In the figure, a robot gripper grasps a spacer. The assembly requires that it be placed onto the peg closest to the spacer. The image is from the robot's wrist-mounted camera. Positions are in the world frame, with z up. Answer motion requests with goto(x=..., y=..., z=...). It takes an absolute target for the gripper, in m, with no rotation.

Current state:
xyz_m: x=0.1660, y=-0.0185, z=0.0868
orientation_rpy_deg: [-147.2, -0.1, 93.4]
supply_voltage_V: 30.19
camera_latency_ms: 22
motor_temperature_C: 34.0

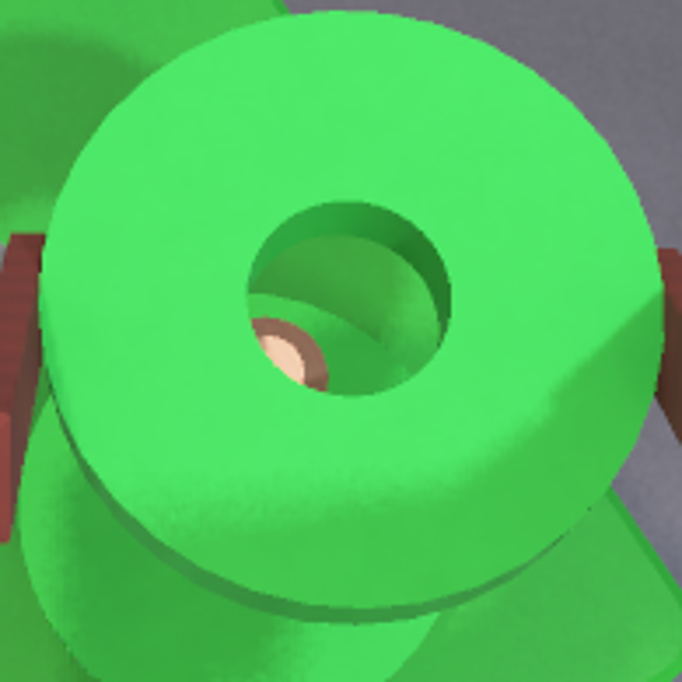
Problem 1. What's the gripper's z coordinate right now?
0.0868
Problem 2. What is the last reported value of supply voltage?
30.19 V
